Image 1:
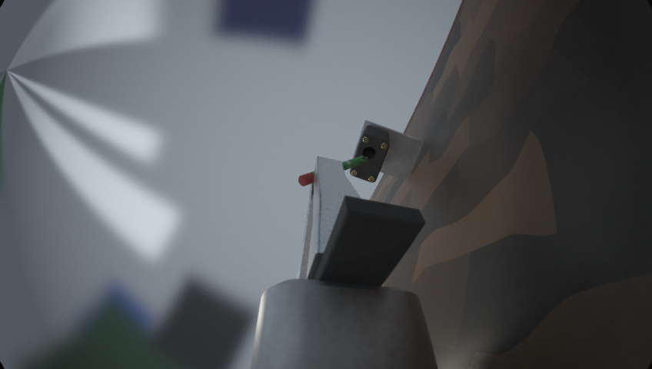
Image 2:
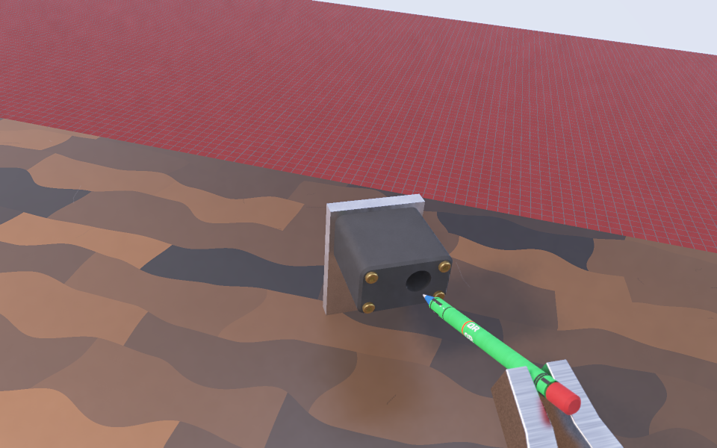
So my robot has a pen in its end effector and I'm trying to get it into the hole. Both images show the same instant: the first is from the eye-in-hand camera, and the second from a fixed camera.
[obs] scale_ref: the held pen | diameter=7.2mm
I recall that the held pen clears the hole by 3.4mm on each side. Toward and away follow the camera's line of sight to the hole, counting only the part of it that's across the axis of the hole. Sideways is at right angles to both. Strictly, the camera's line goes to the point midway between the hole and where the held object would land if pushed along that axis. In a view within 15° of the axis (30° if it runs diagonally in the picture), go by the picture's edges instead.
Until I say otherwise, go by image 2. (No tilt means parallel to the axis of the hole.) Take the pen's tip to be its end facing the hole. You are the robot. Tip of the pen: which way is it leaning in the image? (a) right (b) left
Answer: b
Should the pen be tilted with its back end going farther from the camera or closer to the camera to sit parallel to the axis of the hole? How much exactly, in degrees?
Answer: 16° farther
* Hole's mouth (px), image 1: x=369, y=153
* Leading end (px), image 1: x=367, y=157
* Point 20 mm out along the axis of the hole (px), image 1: x=367, y=159
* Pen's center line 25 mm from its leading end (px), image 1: x=357, y=161
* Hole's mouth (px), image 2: x=418, y=281
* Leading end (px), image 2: x=423, y=295
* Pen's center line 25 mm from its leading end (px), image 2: x=448, y=313
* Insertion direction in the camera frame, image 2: [-0.31, -0.56, 0.77]
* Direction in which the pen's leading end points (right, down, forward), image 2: [-0.37, -0.23, 0.90]
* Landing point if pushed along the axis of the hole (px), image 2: x=415, y=281
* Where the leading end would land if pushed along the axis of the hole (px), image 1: x=368, y=154
